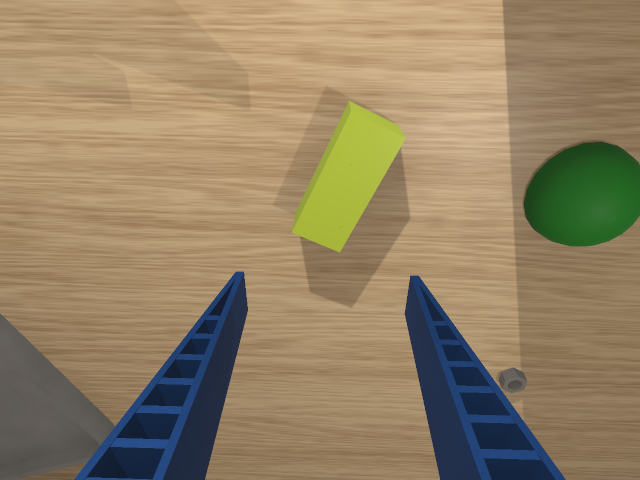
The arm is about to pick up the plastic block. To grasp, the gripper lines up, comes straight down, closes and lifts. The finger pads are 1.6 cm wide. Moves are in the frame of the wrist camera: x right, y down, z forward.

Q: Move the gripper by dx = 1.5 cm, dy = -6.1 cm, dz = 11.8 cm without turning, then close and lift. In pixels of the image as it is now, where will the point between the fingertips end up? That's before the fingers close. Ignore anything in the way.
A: (347, 173)

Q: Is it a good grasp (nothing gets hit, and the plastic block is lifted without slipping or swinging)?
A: Yes

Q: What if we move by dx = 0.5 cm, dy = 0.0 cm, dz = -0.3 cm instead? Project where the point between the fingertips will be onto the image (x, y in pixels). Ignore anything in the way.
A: (342, 294)

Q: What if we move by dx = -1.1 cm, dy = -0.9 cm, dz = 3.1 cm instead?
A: (298, 261)

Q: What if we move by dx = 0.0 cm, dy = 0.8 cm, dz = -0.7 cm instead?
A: (326, 321)
